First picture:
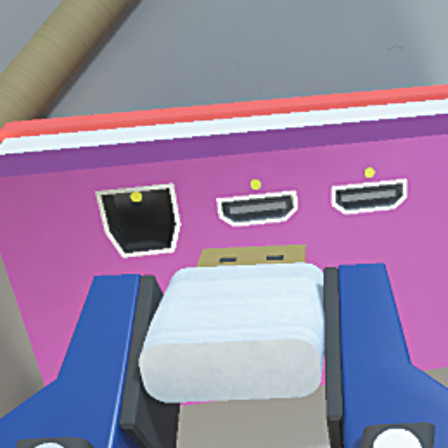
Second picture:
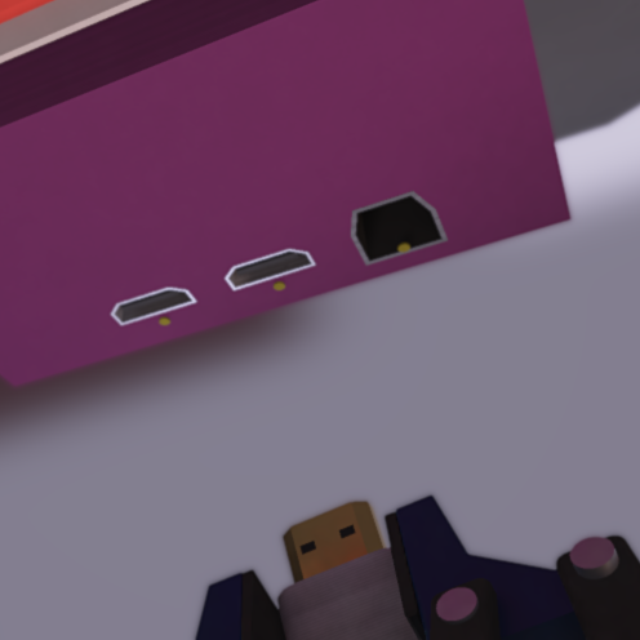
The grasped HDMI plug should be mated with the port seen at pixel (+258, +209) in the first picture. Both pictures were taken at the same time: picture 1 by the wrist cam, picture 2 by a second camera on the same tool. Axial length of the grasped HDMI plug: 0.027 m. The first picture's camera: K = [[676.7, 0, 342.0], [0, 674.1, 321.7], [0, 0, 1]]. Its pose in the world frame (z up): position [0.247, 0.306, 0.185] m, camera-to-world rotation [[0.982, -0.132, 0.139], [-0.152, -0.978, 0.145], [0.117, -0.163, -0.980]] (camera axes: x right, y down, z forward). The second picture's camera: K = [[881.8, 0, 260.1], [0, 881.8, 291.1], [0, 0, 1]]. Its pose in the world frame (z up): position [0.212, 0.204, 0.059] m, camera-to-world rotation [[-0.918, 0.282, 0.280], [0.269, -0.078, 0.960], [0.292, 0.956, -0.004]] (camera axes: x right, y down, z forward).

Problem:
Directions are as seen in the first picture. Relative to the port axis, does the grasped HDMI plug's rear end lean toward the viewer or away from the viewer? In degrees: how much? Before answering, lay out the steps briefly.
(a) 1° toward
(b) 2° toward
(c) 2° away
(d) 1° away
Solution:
Leading end at (256, 260)
20 mm back along its center line: (239, 335)
If it were straight, that would be at (270, 335)
The difference has a component of 4.1 px toward the viewer
At about 7.53 px/mm, that's 4.1 / 7.53 = 0.5 mm
Its rear end leans asin(0.5 / 20) = 1° that way, so its leading end points away from the viewer
So: a
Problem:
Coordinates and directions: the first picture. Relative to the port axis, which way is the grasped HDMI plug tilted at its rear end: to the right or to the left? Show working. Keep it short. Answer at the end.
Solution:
Leading end at (256, 260)
20 mm back along its center line: (239, 335)
If it were straight, that would be at (270, 335)
The difference has a component of 31.0 px to the left
At about 8.92 px/mm, that's 31.0 / 8.92 = 3.5 mm
Its rear end leans asin(3.5 / 20) = 10° that way, so its leading end points to the right
So: left
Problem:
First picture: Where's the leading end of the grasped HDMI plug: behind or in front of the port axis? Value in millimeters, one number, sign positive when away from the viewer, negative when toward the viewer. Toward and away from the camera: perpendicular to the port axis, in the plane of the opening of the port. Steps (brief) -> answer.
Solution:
The first picture: leading end at (256, 260), port at (258, 209)
The second picture: leading end at (325, 518), port at (267, 267)
Let g be the gap along the axis, d the offset away from the first picture's camera, and s the offset to the right in the first picture
s ≈ -2.0 mm
In the first picture it looks 6.8 mm out along the axis: 0.36 g + 0.93 d + 0.02 s = 6.8
In the second picture it looks 37.5 mm out along the axis: 0.77 g - 0.58 d + 0.27 s = 37.5
Solving: g = 42.5 mm, d = -9.1 mm
So: -9.1
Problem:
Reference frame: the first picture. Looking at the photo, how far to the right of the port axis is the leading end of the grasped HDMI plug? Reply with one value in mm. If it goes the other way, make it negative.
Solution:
-2.0
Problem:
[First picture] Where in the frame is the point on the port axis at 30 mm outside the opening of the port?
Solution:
(273, 275)
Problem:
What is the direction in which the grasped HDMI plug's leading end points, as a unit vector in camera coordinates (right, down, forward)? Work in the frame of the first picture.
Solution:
[-0.01, -0.50, 0.86]
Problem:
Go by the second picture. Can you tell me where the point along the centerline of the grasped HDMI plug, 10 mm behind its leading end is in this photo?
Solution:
(343, 582)
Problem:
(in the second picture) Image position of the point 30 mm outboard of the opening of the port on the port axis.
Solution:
(279, 421)
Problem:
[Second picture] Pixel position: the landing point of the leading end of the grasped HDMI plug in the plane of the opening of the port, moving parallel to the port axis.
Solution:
(301, 292)
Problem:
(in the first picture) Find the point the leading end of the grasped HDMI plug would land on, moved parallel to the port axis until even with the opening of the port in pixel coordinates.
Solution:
(238, 166)
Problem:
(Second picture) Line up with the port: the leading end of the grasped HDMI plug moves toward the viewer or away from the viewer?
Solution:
toward
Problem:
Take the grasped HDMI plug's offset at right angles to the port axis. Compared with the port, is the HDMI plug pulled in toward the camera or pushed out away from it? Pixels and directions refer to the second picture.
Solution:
Pushed out
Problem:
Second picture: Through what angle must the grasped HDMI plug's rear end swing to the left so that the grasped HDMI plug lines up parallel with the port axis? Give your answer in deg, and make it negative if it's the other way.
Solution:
10
